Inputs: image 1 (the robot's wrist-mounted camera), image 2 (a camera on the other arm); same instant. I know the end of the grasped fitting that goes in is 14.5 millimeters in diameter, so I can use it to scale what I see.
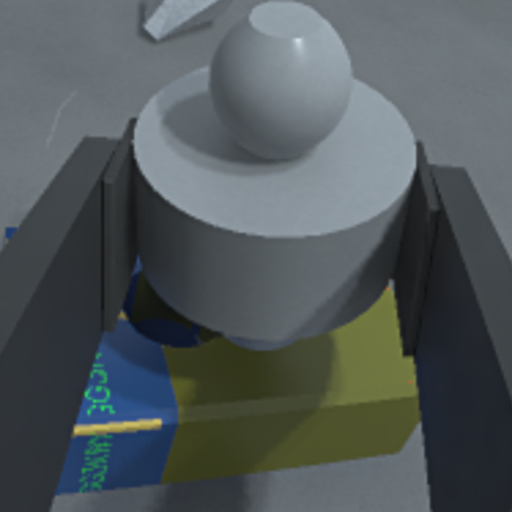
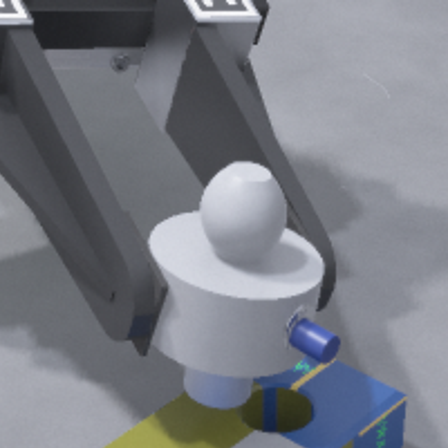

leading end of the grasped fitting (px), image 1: (261, 313)
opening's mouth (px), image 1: (175, 301)
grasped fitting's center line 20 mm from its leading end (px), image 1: (269, 212)
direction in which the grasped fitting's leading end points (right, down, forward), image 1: [-0.04, 0.73, 0.69]
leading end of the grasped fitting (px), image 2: (217, 390)
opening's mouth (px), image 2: (276, 407)
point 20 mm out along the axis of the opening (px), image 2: (276, 331)
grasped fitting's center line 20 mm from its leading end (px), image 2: (229, 308)
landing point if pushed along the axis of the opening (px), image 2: (218, 413)
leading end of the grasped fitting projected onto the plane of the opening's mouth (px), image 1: (251, 340)
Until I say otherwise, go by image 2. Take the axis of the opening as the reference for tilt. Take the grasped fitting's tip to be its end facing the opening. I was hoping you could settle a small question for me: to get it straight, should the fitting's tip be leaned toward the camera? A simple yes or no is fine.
No
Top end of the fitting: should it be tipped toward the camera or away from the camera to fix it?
toward
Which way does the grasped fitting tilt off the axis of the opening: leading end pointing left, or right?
left
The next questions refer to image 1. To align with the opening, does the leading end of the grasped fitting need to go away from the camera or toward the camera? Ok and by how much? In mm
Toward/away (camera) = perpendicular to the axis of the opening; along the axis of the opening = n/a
2.9 mm away
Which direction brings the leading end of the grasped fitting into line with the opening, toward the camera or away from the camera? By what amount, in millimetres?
2.9 mm away
